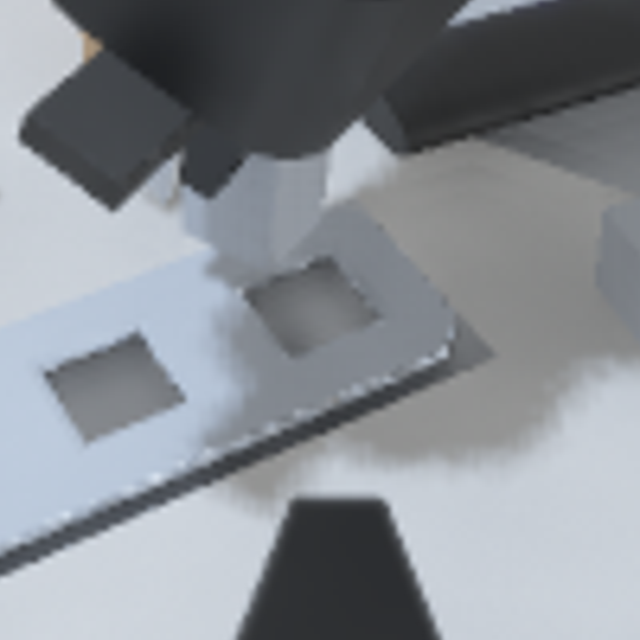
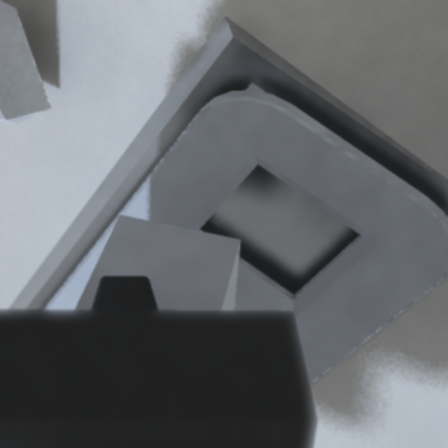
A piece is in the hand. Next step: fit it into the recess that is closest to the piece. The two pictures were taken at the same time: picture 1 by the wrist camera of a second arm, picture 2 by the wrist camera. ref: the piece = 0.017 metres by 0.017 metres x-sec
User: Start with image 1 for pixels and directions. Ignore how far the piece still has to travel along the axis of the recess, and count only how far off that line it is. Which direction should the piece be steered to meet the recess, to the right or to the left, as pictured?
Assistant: It should be steered to the right.

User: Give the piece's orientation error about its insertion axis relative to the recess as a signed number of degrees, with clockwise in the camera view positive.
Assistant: -28°

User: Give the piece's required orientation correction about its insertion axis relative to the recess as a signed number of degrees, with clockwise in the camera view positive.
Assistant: 28°

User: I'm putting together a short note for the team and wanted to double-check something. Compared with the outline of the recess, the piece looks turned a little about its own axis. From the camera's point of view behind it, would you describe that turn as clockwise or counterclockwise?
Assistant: Counterclockwise

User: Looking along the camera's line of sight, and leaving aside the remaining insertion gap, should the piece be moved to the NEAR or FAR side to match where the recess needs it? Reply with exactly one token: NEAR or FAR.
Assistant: NEAR

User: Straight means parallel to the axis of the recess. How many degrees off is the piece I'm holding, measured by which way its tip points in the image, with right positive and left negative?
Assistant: -4°

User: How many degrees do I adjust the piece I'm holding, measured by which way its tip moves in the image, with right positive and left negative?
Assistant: 4°

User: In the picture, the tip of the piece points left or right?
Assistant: left
